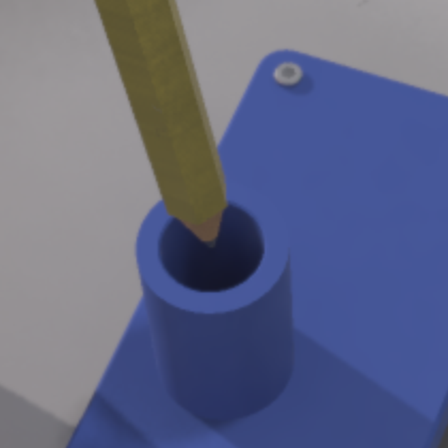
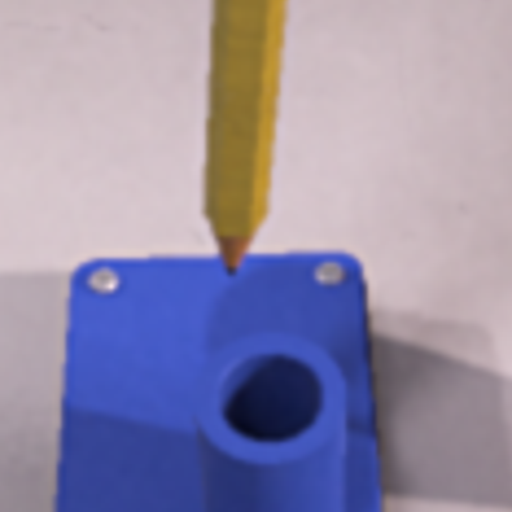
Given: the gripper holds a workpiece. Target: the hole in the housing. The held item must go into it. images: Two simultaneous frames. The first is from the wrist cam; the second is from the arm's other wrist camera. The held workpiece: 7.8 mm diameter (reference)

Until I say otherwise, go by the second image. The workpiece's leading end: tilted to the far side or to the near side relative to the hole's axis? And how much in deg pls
2.8° to the near side
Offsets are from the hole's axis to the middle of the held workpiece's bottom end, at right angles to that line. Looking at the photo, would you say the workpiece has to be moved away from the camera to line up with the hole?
No
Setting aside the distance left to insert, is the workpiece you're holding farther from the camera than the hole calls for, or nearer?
Farther
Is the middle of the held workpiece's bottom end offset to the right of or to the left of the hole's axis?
left
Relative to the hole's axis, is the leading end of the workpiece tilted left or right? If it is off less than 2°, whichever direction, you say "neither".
left
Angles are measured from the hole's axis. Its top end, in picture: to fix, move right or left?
left
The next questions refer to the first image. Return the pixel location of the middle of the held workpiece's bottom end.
[211, 244]
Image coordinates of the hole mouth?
[212, 245]
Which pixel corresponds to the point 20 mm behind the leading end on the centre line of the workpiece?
[183, 154]
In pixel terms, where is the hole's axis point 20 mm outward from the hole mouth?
[202, 160]
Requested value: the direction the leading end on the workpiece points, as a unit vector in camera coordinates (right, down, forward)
[0.22, 0.44, 0.87]
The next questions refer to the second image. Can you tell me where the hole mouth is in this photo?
[270, 396]
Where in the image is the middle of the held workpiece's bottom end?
[230, 274]
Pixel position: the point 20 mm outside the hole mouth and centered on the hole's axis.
[267, 307]
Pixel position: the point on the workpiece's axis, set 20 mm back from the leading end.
[238, 165]
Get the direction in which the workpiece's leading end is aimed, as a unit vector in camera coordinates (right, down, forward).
[-0.11, 0.67, 0.73]
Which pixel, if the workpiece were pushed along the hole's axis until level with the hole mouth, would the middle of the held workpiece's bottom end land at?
[235, 344]
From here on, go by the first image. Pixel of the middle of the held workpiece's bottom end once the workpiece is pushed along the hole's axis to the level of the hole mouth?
[219, 308]
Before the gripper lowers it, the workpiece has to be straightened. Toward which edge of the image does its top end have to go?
Right
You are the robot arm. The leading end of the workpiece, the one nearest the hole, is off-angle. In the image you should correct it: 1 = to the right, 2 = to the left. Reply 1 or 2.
2
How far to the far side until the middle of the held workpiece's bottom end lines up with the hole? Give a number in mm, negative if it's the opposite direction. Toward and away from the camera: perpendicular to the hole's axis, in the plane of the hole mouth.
9.3
